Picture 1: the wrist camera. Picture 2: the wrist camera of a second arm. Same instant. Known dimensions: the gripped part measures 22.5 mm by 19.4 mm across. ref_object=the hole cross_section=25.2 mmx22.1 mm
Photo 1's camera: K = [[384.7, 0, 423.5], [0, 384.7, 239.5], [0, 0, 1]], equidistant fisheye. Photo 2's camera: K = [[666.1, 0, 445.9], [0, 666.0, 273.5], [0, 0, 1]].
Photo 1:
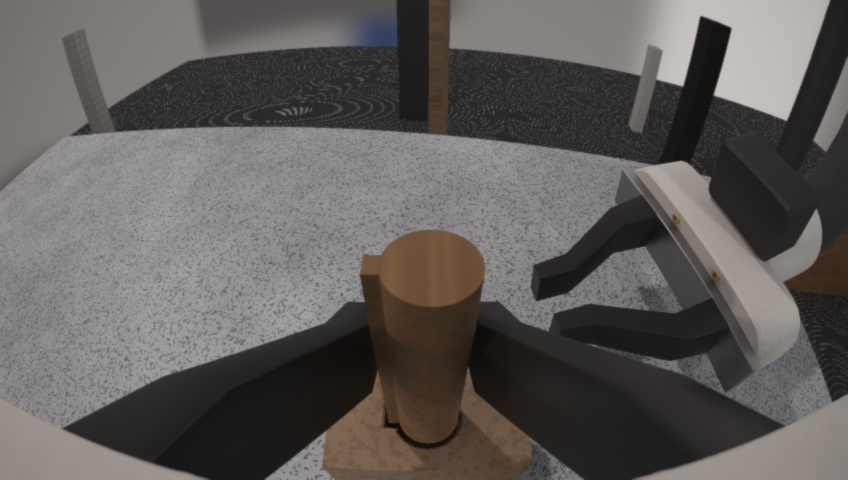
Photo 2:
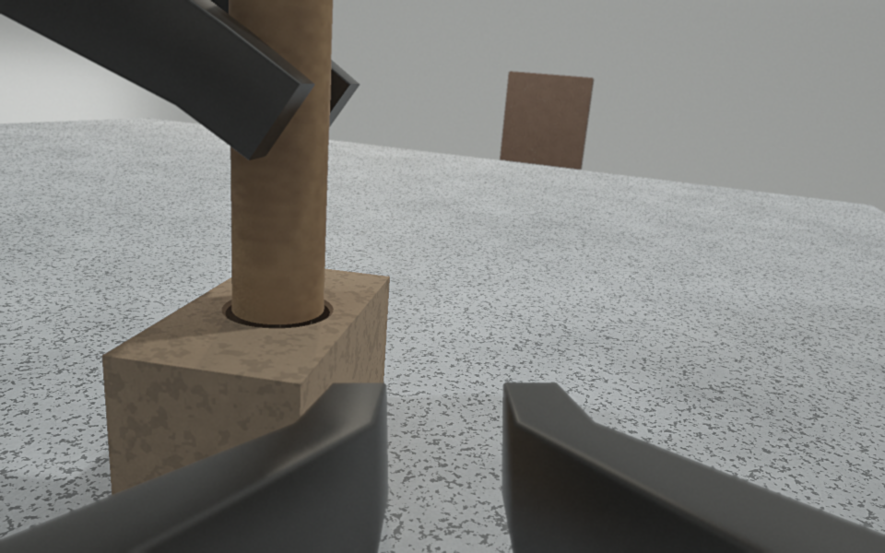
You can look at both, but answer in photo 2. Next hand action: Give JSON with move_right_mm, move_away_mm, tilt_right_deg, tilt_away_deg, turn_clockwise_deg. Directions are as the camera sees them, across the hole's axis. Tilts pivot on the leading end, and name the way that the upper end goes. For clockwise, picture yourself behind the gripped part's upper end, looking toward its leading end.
{"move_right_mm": 0.0, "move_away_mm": 0.3, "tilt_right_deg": 0, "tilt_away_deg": 0, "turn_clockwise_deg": 0}
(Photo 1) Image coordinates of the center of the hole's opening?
(427, 416)
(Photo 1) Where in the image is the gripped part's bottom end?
(428, 416)
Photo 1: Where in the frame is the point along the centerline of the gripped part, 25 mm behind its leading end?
(429, 383)
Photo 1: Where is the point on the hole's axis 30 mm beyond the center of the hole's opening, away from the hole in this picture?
(428, 375)
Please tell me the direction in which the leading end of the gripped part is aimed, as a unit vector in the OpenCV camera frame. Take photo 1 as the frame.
[0.00, 0.74, 0.67]
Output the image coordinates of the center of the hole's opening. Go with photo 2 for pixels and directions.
(278, 308)
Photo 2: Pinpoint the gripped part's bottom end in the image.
(278, 308)
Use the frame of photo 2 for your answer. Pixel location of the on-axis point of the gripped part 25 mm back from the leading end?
(279, 194)
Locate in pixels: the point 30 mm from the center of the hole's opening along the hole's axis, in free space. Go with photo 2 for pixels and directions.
(280, 170)
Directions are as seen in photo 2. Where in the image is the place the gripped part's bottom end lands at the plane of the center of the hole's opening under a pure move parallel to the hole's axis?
(278, 308)
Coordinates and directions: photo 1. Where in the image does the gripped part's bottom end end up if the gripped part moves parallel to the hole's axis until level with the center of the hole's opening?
(428, 416)
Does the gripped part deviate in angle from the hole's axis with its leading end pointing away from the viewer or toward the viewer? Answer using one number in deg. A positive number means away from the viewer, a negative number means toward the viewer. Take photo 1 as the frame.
0
